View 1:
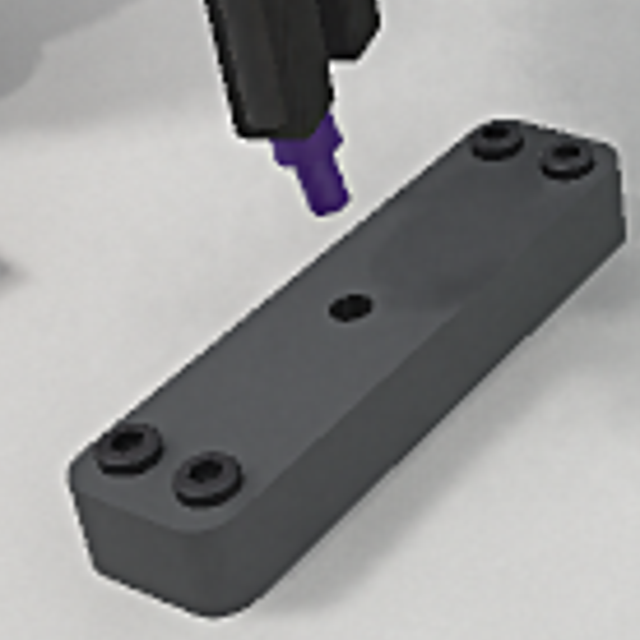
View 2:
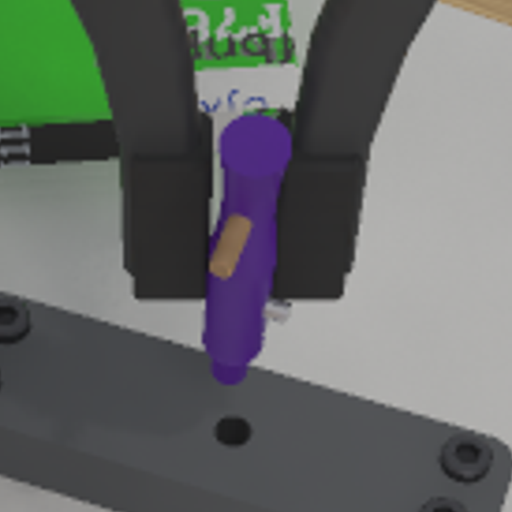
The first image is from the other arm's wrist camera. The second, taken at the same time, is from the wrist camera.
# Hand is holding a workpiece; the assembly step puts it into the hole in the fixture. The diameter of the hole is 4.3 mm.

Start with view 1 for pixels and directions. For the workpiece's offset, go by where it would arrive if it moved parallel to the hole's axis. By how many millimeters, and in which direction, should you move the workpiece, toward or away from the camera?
0.9 mm toward the camera
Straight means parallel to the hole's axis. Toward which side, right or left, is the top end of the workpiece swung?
left
